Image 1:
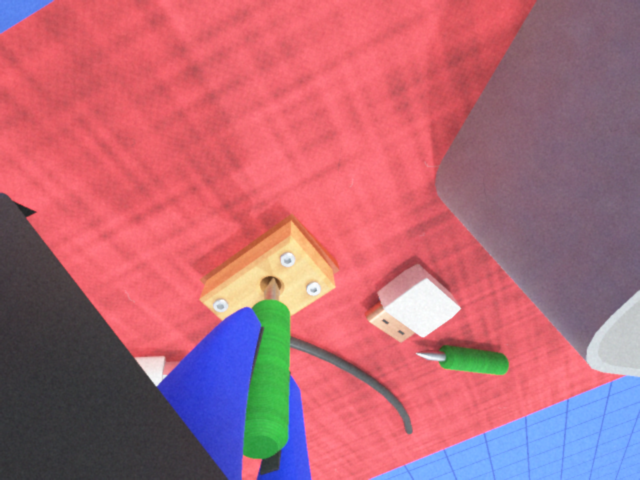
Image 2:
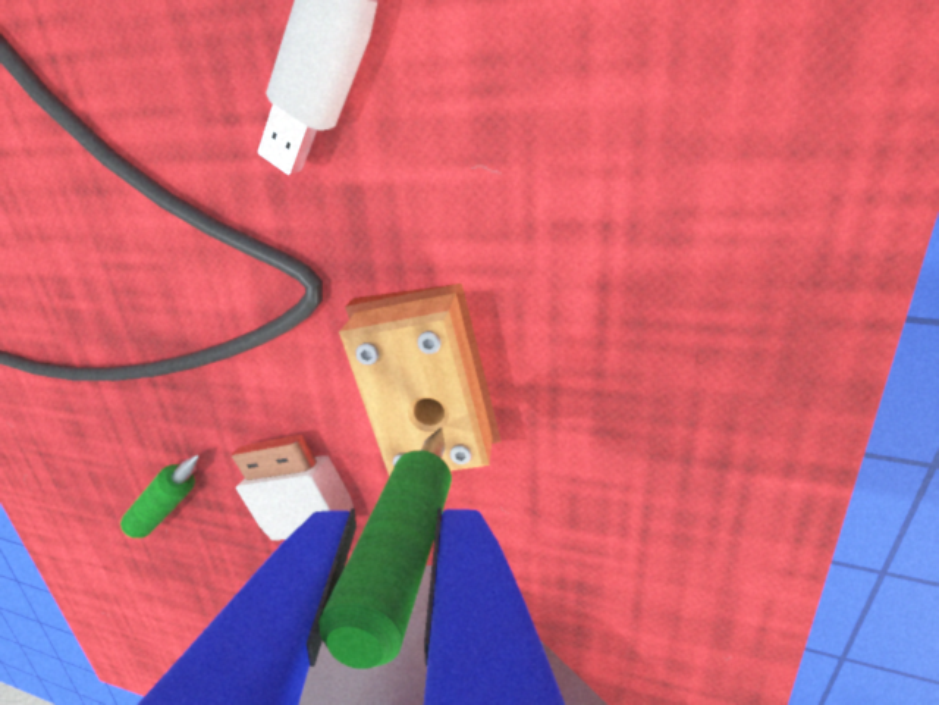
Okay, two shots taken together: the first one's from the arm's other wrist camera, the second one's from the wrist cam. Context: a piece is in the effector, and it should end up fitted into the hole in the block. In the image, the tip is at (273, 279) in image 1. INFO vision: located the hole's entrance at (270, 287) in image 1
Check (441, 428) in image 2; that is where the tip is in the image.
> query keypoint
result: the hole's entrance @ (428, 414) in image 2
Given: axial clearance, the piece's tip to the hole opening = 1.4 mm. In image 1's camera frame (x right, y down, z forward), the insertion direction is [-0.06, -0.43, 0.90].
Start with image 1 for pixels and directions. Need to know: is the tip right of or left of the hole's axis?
right
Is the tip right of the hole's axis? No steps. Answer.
yes
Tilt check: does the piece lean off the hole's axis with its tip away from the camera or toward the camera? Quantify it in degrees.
3.5° toward
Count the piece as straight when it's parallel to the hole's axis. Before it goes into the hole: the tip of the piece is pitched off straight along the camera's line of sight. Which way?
Toward the lens
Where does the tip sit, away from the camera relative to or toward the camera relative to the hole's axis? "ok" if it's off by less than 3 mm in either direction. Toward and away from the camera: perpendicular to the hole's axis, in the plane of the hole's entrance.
toward
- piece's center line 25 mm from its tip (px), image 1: (268, 331)
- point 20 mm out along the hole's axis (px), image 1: (266, 324)
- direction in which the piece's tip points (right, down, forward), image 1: [-0.06, -0.49, 0.87]
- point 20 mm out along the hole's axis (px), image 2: (411, 466)
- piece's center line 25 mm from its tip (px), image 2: (414, 496)
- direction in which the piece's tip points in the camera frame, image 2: [0.15, -0.38, 0.91]
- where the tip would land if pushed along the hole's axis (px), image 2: (442, 425)
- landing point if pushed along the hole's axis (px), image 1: (273, 276)
